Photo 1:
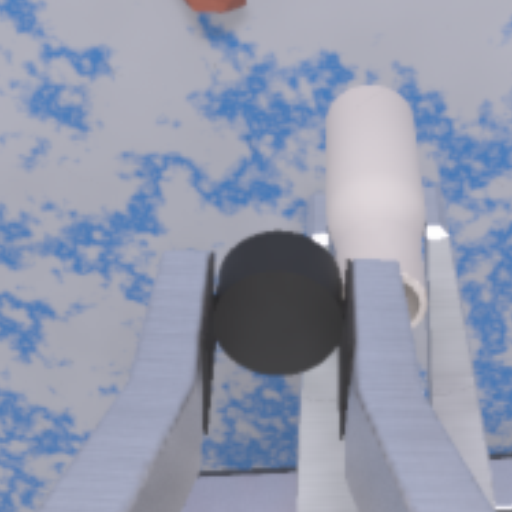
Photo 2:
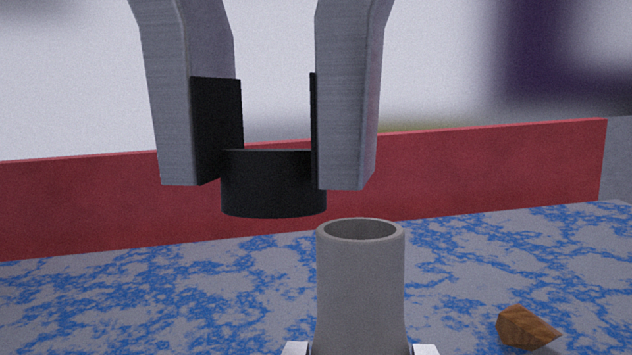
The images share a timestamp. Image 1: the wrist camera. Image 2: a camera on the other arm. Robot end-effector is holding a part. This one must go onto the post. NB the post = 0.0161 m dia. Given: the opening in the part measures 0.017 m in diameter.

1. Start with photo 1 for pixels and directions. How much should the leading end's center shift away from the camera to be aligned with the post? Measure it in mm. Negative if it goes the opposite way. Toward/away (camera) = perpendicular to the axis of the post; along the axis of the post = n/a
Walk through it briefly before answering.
Photo 1: leading end at (279, 282), post at (382, 306)
Photo 2: leading end at (274, 209), post at (359, 228)
Let g be the gap along the axis, d the offset away from photo 1's camera, and s the offset to the right in photo 1
s ≈ -17.6 mm
In photo 1 it looks -5.3 mm out along the axis: 0.66 g + 0.75 d + 0.05 s = -5.3
In photo 2 it looks 3.6 mm out along the axis: 0.96 g - 0.28 d - 0.02 s = 3.6
Solving: g = 1.3 mm, d = -7.1 mm
Answer: 7.1
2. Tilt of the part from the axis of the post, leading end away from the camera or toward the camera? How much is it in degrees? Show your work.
If it were straight, the part would be seen about 40° from end-on
It's seen about 35° from end-on
Its tail end leans 40 - 35 = 5° toward the camera, so its leading end points away from the camera
Answer: 5 deg away
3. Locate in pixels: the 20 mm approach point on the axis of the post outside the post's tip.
(387, 388)
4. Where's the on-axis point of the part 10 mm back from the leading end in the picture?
(278, 317)
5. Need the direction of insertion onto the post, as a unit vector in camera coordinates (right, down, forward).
[-0.02, -0.62, 0.78]
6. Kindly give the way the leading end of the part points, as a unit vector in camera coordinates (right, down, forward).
[-0.02, -0.55, 0.84]
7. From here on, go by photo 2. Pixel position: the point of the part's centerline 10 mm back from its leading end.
(273, 160)
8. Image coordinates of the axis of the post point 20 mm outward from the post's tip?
(359, 117)
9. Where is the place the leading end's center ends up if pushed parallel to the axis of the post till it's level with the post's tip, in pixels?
(274, 216)
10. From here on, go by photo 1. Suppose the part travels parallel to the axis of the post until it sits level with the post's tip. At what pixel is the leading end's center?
(280, 277)
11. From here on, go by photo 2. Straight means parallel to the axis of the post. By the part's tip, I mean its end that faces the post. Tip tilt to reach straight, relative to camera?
5° away from the camera.
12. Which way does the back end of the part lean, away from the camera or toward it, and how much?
Away from the camera, 5 degrees.
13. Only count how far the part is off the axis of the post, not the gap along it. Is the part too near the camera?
No
